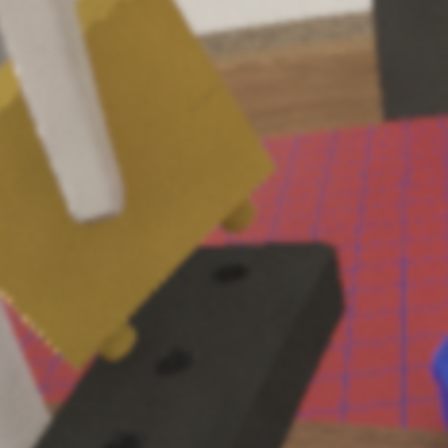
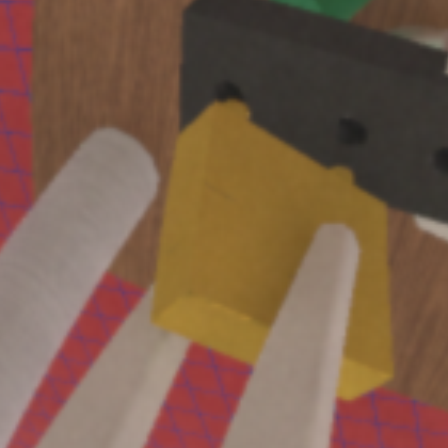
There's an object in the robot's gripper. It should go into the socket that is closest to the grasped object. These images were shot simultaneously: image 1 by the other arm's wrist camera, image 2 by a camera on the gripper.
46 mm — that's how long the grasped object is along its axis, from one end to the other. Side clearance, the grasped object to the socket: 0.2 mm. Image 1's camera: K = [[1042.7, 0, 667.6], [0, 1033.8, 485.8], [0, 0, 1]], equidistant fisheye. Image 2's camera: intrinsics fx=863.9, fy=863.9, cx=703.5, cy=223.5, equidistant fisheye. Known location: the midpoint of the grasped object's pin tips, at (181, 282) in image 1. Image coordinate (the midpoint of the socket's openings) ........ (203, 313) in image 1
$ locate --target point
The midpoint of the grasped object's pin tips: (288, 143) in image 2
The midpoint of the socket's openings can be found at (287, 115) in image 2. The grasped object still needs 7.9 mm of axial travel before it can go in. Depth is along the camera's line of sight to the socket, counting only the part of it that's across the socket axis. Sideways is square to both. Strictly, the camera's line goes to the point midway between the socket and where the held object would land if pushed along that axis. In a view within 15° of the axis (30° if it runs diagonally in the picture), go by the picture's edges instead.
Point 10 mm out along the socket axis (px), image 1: (190, 260)
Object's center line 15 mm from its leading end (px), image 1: (132, 220)
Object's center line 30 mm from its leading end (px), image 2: (279, 272)
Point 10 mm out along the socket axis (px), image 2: (269, 141)
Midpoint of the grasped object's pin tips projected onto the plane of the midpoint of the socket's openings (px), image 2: (302, 122)
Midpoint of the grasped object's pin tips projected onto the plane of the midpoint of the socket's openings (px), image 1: (192, 324)
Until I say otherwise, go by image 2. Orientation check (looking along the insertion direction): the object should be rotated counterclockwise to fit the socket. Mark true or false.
True
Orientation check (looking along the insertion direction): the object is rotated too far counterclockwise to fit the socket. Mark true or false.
False
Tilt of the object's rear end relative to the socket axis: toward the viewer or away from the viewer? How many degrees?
Away, 3°
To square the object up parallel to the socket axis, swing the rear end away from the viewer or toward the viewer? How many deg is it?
Toward, 3°
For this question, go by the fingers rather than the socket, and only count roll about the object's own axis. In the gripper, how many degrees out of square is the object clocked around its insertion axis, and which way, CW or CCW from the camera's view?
29° CCW
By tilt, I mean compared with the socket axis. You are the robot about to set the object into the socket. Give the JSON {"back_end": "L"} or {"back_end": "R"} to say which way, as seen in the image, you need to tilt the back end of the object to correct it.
{"back_end": "L"}
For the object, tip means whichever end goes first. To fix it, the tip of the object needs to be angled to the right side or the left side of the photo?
It needs to be angled to the right side.
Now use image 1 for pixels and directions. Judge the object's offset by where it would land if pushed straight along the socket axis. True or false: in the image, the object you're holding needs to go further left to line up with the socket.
False
